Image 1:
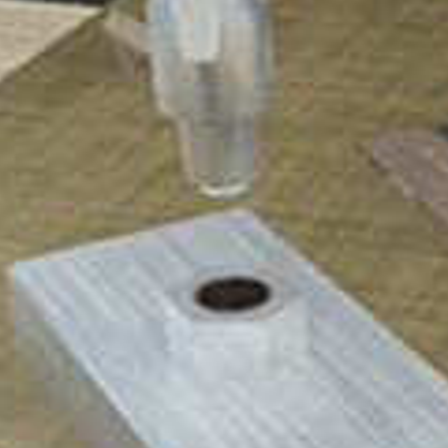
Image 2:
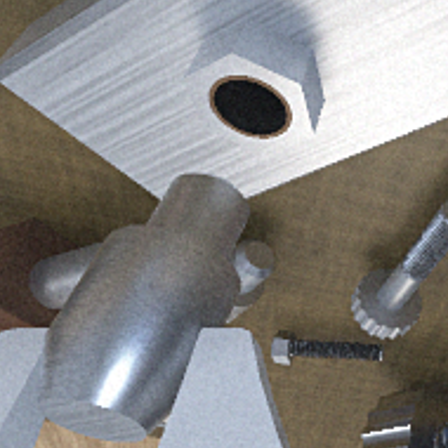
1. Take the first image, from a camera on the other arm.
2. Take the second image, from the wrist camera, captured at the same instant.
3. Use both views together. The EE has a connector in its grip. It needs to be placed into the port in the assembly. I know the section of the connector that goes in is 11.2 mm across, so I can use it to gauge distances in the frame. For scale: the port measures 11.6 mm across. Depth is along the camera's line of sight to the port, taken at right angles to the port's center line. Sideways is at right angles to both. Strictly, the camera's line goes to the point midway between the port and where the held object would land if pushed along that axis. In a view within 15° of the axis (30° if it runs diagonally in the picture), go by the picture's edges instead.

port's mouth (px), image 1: (233, 294)
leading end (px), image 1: (225, 182)
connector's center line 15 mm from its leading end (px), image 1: (215, 91)
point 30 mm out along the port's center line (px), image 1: (219, 112)
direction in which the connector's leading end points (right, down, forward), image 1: [0.12, 0.91, 0.39]
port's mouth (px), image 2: (250, 108)
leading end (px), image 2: (215, 192)
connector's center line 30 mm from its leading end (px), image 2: (117, 377)
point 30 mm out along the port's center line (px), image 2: (189, 253)
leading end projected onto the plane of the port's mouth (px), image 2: (250, 108)
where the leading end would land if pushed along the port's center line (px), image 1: (233, 294)

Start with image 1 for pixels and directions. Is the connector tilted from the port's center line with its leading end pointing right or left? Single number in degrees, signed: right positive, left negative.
1.6

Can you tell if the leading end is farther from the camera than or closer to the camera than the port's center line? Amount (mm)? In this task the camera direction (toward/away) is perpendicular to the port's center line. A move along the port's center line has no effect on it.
0.0 mm

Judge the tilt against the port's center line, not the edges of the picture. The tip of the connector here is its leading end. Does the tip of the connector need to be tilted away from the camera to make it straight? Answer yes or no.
no

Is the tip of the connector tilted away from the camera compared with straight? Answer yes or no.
yes
